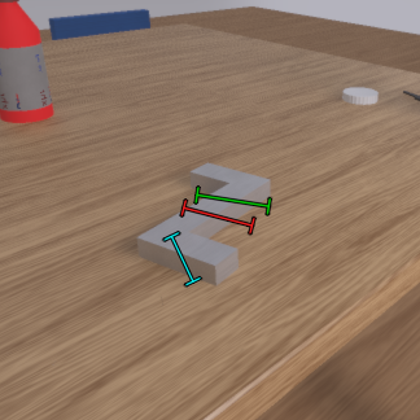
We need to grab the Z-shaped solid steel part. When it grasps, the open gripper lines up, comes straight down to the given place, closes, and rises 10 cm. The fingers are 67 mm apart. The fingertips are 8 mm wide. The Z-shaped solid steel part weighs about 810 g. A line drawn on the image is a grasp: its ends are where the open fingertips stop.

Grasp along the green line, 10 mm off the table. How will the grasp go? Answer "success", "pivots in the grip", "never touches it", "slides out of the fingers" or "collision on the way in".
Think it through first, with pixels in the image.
Open fingertips: [197, 195] and [268, 206]
Way in: clear.
The fingers overlap it by 7 mm from their tips.
Width at the pads: 29 mm
Once gripped, the pads press on it about 15° from head-on.
Weight: about 810 g
Center of mass: [211, 214], 28 mm horizontally from the middle of where it's gripped
That's more twist than the pads can resist.
Answer: pivots in the grip
